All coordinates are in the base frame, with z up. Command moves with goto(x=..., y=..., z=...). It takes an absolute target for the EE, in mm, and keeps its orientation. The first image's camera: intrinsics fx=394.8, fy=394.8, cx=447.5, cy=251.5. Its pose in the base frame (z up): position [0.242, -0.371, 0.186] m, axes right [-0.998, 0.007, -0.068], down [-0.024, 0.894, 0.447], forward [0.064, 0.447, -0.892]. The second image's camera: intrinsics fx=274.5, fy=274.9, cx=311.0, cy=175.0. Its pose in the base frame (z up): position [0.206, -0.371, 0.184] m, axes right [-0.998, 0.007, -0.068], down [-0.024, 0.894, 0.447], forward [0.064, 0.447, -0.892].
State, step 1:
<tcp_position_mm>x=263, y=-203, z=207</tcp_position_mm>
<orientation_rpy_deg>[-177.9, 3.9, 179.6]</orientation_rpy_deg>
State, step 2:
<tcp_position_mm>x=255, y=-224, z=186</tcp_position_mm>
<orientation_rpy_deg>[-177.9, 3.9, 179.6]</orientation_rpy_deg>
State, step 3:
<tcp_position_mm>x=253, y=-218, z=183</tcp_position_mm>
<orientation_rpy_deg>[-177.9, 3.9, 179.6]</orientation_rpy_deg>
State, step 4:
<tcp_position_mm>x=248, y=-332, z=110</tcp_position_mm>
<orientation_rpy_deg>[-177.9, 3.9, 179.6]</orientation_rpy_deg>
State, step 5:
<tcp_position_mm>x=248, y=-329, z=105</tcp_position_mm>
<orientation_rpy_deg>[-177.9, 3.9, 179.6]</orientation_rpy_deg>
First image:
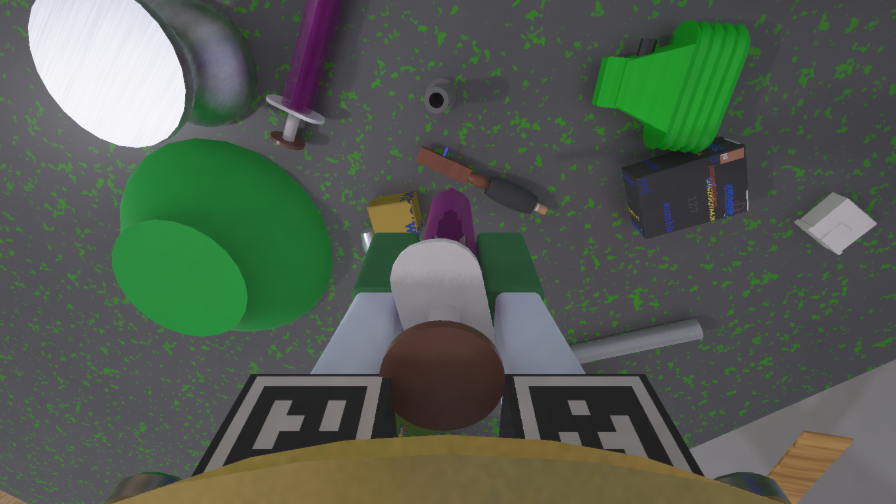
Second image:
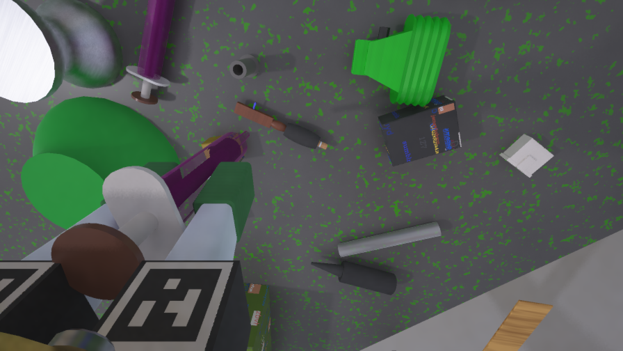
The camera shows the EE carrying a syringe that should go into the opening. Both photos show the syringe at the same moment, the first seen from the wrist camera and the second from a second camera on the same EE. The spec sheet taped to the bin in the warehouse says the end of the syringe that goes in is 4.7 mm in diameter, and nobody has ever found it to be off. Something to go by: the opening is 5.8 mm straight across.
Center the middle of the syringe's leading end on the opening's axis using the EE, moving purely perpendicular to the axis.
goto(x=255, y=-359, z=105)
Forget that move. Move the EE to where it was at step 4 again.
goto(x=248, y=-332, z=110)
